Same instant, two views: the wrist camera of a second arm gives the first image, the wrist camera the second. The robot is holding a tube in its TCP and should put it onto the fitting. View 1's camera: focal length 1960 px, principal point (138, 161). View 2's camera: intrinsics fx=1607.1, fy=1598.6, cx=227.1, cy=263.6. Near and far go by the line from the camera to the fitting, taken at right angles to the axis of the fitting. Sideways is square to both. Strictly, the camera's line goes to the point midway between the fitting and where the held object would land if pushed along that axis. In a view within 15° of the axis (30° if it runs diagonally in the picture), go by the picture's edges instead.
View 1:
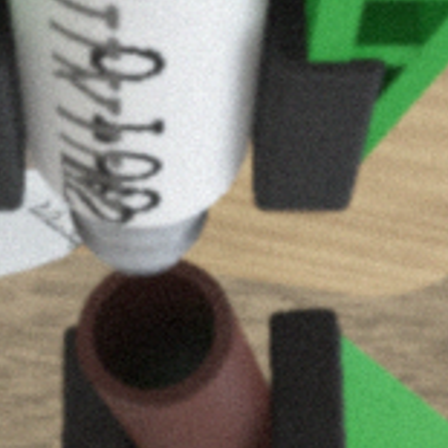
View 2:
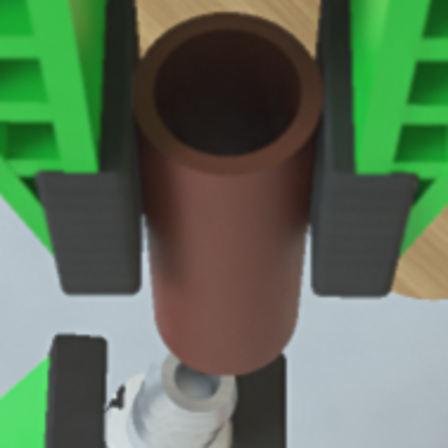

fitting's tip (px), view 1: (138, 225)
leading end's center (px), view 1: (153, 330)
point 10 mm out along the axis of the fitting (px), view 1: (138, 272)
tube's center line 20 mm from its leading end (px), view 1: (194, 399)
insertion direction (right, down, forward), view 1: [0.00, -0.42, -0.91]
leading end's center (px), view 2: (226, 309)
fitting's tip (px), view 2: (197, 377)
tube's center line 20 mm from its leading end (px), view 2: (226, 220)
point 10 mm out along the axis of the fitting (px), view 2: (215, 344)
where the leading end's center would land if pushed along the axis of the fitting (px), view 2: (185, 384)
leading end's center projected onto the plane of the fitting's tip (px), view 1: (155, 235)

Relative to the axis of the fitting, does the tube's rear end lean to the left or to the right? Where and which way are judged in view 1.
right

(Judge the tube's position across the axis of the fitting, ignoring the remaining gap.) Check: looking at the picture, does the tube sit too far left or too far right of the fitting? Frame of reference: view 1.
Too far right

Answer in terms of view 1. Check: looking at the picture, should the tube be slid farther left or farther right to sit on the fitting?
Farther left

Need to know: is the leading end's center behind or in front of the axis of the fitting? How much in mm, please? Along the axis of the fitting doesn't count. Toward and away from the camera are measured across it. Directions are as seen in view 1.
in front, 0.8 mm

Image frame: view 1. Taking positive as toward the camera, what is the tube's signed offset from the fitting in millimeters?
+0.8 mm

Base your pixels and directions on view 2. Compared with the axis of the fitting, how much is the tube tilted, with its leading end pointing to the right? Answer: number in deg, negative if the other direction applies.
10
